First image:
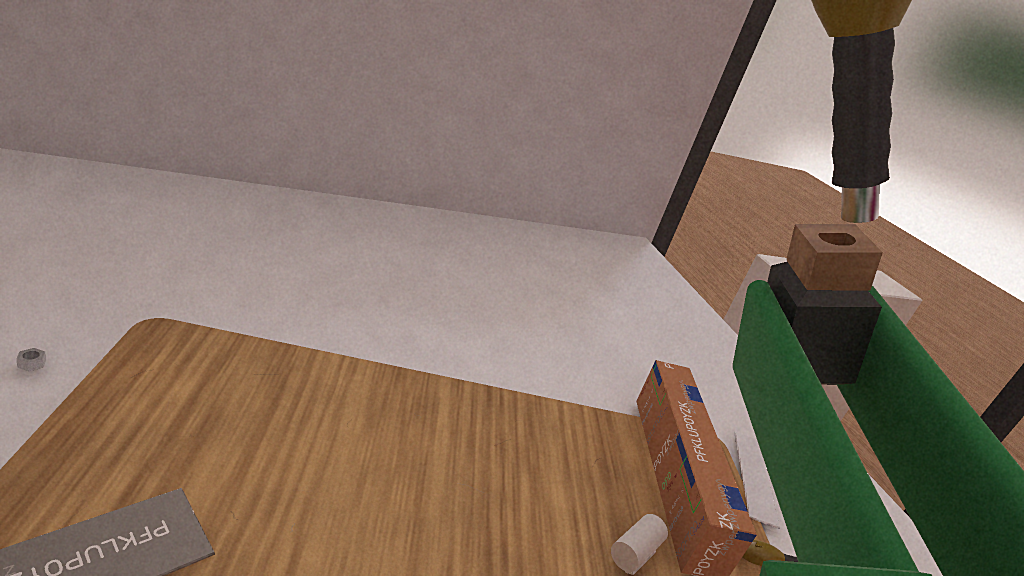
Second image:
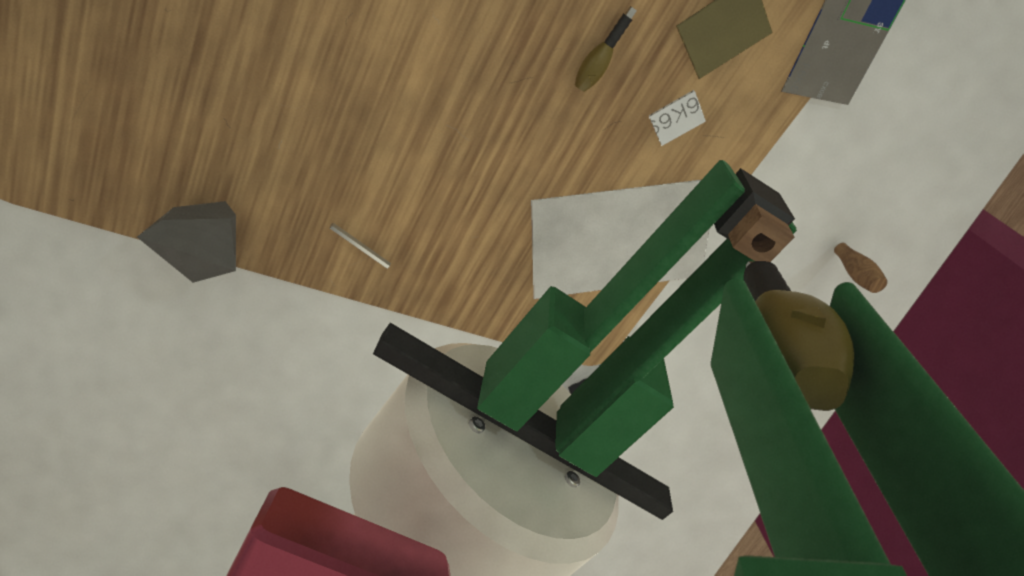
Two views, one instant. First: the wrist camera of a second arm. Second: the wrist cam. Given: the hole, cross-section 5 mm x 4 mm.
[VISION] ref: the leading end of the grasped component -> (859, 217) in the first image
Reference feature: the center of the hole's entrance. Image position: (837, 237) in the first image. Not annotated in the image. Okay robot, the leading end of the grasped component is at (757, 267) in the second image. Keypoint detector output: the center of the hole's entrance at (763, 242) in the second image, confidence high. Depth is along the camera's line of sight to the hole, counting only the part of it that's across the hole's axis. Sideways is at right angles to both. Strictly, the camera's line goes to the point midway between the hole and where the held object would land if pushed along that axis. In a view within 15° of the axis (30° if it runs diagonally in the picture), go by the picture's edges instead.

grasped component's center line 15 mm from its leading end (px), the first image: (861, 104)
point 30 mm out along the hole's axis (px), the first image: (900, 14)
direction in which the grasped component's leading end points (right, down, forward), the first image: [0.19, 0.90, 0.39]
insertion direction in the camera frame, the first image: [0.01, 0.85, 0.52]
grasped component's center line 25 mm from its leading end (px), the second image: (779, 311)
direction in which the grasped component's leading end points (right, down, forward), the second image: [0.19, -0.34, 0.92]
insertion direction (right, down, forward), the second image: [0.10, -0.53, 0.84]
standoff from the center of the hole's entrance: 5.1 mm
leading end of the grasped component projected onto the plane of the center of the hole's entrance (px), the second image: (751, 255)
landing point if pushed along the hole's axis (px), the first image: (849, 250)
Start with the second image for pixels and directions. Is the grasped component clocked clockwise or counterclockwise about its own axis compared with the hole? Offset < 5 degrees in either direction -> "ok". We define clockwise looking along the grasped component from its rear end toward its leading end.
counterclockwise
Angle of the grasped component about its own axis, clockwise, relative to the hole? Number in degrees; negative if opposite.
-30.7
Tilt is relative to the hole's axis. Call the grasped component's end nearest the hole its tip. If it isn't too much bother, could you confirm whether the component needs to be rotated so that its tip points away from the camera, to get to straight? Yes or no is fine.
No
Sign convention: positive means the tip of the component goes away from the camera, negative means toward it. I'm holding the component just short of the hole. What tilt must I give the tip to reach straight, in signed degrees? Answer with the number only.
-13.1
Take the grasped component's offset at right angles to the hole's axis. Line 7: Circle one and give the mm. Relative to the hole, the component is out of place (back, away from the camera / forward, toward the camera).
Back, away from the camera, 2.0 mm
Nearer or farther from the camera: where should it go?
nearer
